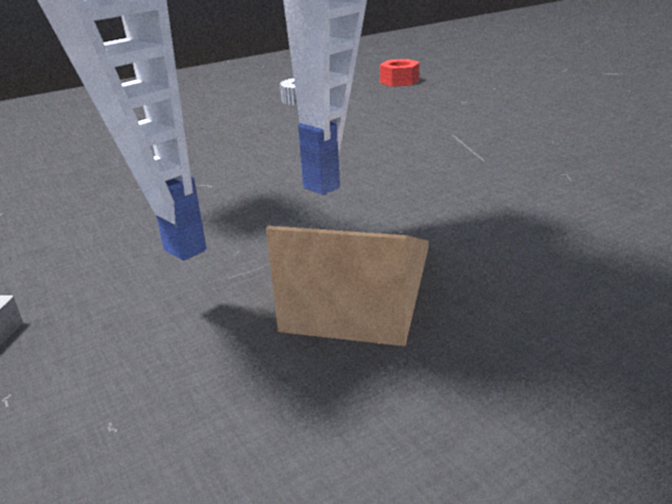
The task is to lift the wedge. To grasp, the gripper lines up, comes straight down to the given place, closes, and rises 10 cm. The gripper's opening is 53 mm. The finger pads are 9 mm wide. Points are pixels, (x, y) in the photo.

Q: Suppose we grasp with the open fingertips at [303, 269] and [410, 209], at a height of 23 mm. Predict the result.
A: A finger hits the wedge on the way in.
